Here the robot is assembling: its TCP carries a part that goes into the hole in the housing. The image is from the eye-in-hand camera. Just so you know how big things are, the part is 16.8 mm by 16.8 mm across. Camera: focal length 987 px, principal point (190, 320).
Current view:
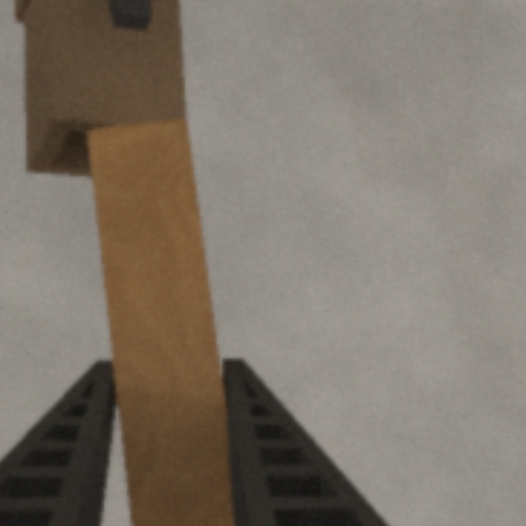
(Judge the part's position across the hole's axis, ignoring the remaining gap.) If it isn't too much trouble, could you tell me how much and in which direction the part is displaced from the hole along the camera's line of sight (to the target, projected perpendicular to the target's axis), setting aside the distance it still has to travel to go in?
15 mm toward the camera
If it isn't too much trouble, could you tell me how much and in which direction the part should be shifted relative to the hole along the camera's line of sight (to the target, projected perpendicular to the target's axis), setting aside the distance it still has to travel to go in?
15 mm away from the camera
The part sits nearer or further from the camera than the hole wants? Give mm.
Nearer, 15 mm.
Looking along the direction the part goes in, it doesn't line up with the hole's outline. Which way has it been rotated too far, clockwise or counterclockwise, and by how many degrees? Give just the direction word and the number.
counterclockwise 19
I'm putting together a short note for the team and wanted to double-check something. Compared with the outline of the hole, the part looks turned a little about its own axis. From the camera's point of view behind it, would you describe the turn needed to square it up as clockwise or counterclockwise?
Clockwise
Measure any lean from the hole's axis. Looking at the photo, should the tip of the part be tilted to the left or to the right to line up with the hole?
To the right.
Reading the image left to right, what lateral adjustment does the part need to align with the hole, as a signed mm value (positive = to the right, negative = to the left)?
-6 mm
